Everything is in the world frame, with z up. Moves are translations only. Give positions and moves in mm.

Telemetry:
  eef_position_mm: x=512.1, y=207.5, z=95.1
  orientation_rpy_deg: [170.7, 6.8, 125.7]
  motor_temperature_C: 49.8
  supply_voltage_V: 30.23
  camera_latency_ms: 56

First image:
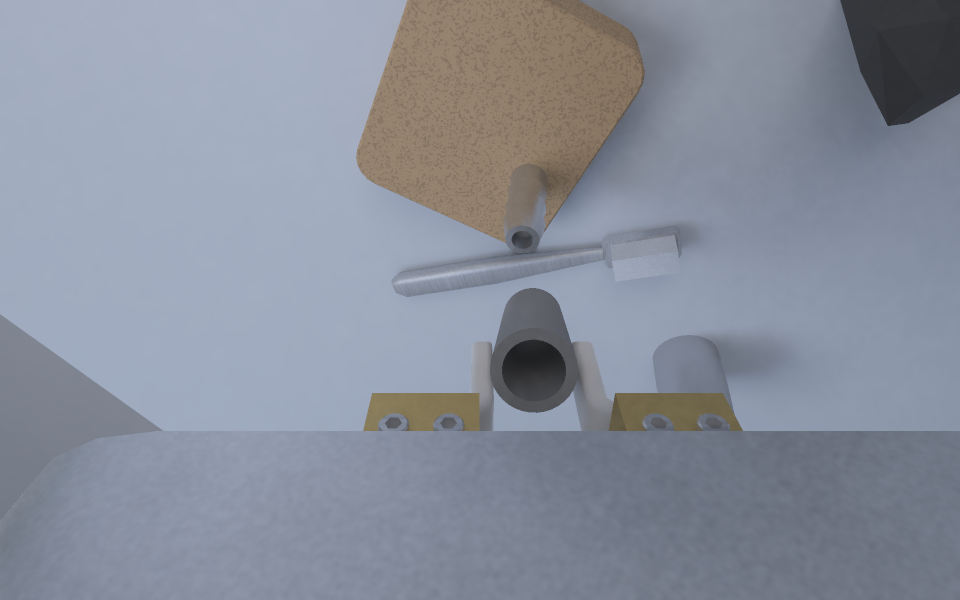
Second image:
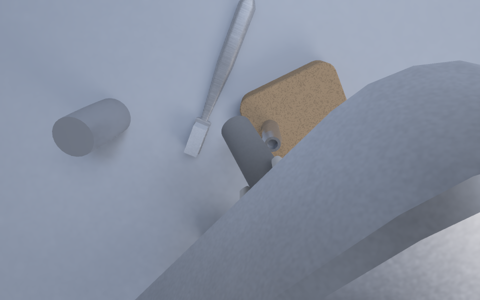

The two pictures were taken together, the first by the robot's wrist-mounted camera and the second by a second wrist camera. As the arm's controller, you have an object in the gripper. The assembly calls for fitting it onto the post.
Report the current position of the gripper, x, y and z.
x=512.1, y=207.5, z=95.1
